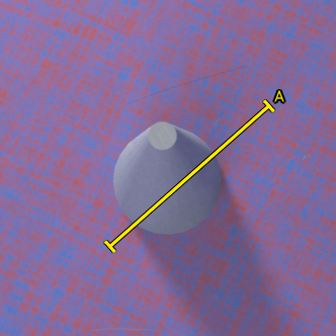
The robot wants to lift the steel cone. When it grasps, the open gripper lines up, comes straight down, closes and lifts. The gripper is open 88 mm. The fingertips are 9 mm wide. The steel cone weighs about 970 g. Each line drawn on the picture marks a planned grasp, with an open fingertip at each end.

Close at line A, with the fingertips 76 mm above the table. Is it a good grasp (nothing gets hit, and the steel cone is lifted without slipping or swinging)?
No
